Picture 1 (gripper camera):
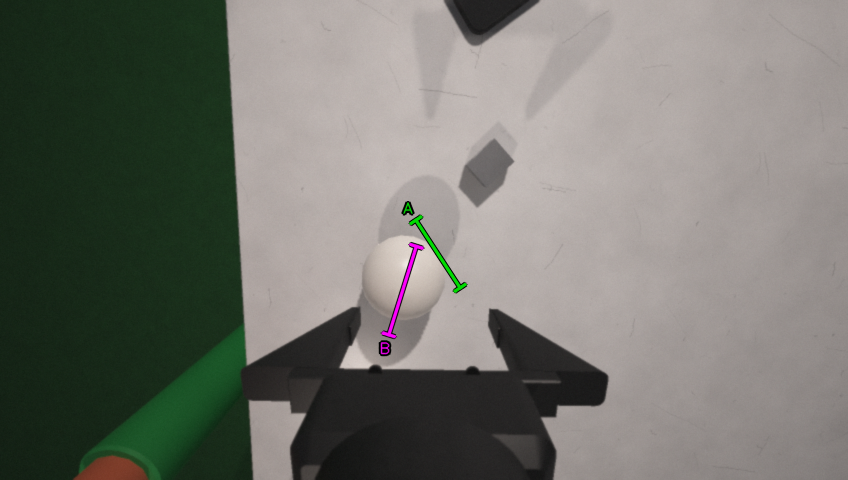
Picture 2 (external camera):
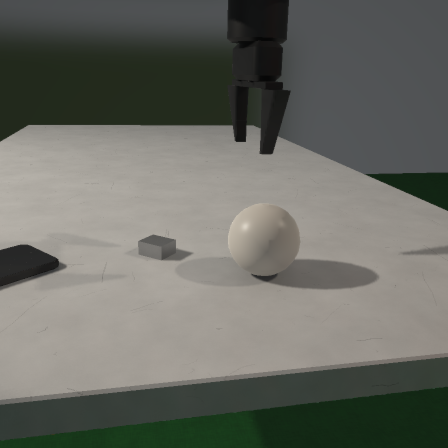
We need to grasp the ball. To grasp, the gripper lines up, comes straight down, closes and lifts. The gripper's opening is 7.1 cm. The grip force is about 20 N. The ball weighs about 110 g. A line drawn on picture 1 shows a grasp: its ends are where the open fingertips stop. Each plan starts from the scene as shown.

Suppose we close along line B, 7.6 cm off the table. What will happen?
The fingers miss it, and close on air.

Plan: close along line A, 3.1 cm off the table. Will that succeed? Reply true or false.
false
